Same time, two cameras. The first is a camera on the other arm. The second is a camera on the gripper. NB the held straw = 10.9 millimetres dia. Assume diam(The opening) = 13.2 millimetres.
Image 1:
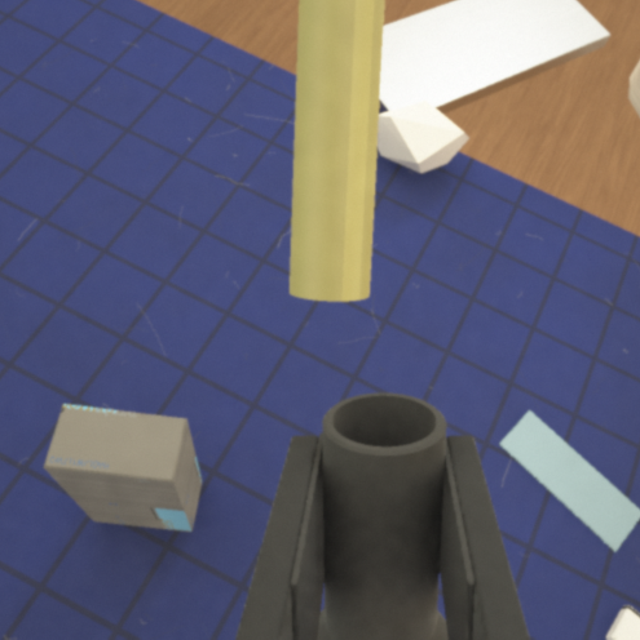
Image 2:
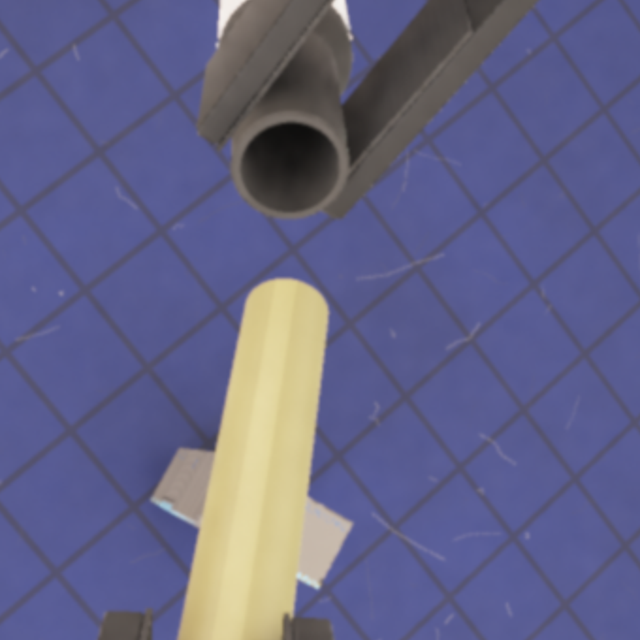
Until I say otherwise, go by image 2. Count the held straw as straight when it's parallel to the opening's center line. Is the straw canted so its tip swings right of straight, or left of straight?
Right
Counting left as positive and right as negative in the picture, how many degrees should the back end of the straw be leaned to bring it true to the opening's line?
-7°
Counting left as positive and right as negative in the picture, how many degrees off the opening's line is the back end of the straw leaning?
7°
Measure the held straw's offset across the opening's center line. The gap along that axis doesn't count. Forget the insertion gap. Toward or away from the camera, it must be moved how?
Toward the camera
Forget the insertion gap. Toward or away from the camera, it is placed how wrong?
Too far away from the camera
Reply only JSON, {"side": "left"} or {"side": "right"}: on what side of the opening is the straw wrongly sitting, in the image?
{"side": "left"}
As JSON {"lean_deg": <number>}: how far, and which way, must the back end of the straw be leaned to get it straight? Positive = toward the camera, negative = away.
{"lean_deg": 6}
